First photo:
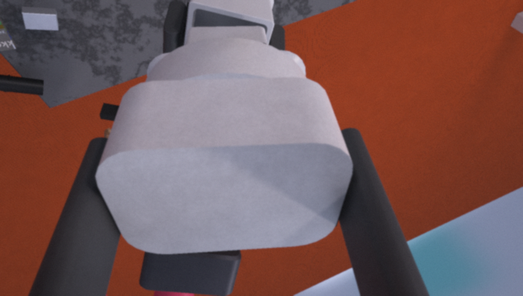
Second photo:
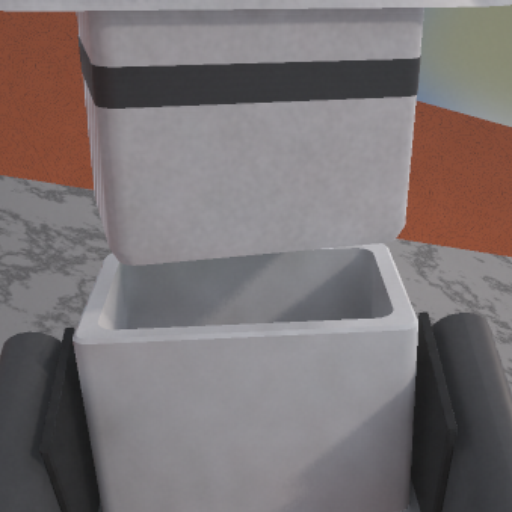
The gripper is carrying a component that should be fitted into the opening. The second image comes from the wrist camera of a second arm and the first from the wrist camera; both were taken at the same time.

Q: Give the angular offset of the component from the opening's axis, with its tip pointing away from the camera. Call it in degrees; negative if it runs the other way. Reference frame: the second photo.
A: 0.7
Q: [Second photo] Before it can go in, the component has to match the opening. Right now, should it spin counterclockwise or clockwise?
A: clockwise
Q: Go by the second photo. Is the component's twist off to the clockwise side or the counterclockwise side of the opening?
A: counterclockwise
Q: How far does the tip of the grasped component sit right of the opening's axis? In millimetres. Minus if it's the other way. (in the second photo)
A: 0.2
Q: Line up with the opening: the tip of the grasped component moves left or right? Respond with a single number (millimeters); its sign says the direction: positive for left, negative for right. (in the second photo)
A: 0.2
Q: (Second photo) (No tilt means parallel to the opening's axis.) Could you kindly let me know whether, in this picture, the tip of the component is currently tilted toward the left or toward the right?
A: The tip is tilted toward the left.
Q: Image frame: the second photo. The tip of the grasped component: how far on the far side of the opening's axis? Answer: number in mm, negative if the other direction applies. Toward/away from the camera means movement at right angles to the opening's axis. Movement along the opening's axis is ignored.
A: -0.2
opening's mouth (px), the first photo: (227, 39)
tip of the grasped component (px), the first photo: (227, 48)
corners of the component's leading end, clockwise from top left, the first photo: (189, 27), (262, 25), (261, 67), (194, 68)
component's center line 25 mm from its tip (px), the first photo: (227, 81)
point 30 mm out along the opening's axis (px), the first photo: (224, 76)
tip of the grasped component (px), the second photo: (245, 222)
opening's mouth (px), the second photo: (246, 284)
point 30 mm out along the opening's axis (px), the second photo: (230, 2)
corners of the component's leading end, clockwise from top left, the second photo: (101, 204), (342, 187), (401, 241), (119, 267)
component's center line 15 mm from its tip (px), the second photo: (243, 81)
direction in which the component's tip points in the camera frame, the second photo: [-0.03, 0.87, 0.49]
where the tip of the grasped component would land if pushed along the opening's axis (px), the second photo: (248, 285)
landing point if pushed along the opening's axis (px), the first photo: (227, 39)
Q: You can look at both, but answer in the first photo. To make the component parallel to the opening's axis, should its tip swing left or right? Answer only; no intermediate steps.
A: right
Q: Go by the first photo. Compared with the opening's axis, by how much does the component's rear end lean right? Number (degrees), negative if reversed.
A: 2.5
